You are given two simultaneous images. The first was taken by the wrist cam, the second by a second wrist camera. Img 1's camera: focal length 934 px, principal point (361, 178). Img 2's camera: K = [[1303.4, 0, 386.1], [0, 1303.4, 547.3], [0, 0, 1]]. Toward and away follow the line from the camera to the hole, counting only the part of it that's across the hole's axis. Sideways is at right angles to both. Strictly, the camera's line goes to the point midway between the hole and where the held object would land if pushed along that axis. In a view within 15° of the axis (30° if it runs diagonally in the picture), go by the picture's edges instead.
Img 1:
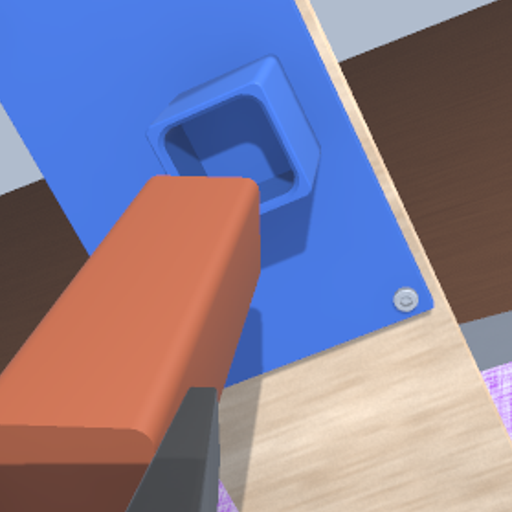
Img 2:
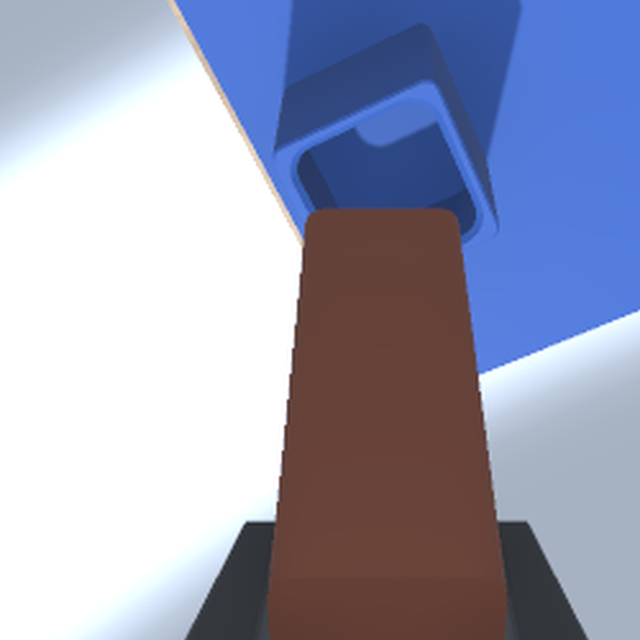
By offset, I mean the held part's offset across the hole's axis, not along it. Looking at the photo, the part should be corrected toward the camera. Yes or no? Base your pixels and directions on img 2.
No
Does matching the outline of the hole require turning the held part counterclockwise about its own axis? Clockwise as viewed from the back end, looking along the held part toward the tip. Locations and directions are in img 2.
Yes
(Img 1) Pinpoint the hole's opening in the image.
(228, 162)
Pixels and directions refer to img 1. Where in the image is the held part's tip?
(204, 229)
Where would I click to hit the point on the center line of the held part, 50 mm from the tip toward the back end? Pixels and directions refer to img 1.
(128, 378)
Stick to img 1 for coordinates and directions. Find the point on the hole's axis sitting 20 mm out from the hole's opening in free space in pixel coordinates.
(211, 194)
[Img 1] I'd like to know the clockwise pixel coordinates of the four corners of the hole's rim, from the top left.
(156, 135), (253, 93), (300, 188), (205, 228)
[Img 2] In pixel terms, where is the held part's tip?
(382, 280)
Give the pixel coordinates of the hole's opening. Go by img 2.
(387, 195)
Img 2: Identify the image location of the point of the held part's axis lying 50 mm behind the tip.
(385, 498)
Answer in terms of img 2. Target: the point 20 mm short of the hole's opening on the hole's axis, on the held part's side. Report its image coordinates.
(389, 250)
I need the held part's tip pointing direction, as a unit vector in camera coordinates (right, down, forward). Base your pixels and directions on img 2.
[-0.01, -0.61, 0.80]
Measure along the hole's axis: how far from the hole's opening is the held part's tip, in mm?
33 mm
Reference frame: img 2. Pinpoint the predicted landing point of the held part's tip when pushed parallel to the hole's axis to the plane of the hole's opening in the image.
(380, 184)
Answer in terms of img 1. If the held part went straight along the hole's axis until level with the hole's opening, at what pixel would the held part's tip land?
(234, 170)
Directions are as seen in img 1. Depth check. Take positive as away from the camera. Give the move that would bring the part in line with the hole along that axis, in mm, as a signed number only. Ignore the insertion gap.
-1
